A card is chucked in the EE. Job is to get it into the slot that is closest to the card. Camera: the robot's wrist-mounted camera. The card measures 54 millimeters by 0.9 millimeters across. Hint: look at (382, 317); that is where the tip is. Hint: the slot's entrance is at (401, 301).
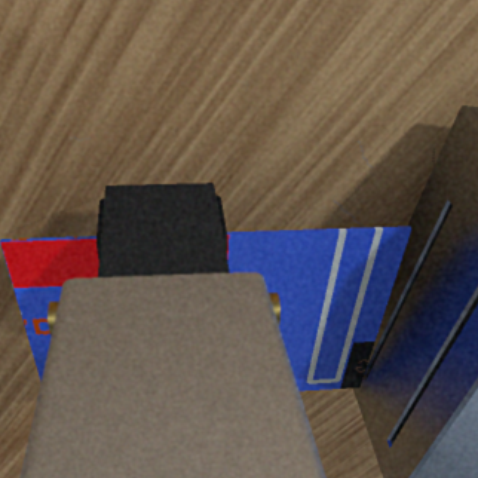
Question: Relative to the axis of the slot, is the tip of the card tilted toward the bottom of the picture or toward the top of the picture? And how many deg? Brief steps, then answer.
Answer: Tip at (382, 317)
50 mm back along its center line: (179, 326)
If it were straight, that would be at (181, 306)
The difference has a component of 20.5 px toward the bottom of the picture
At about 4.23 px/mm, that's 20.5 / 4.23 = 4.8 mm
Its back end leans asin(4.8 / 50) = 6° that way, so its tip points toward the top of the picture
Answer: 6° up
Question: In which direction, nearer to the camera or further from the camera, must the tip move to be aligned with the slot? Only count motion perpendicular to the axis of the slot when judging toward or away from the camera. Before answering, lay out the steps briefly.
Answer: Tip at (382, 317), slot at (401, 301)
Gap along the axis ≈ 3.7 mm
Pushed straight in, it lands at (396, 318)
Its miss has a component of 4.3 px further from the camera
Scale that way ≈ 1.94 px/mm
Offset = 4.3 / 1.94 = 2.2 mm
Answer: nearer
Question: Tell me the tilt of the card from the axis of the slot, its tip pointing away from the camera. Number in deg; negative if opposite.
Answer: -5
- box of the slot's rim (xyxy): [365, 206, 448, 376]
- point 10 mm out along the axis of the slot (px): (363, 299)
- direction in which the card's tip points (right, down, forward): [1.00, -0.05, 0.08]
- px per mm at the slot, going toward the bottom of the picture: 4.1
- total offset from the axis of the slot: 4.7 mm
